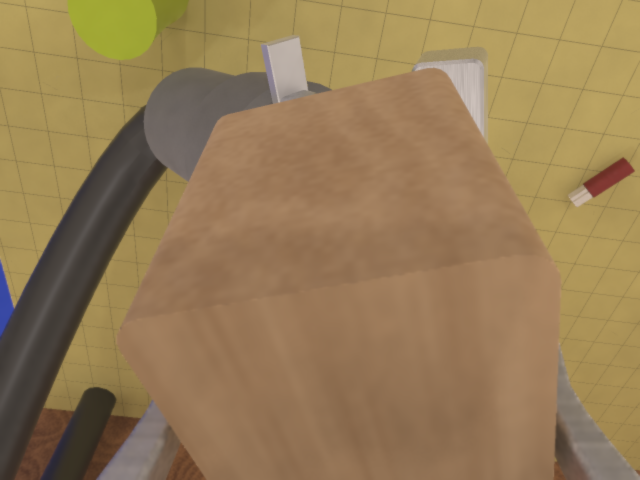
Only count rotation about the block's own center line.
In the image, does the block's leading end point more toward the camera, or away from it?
Away

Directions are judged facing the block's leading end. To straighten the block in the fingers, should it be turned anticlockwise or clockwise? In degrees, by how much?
Anticlockwise, 12 deg

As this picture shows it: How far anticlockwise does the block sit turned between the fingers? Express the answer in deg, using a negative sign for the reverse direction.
+12

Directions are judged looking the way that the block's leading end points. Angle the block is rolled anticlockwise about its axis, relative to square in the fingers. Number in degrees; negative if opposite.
+12
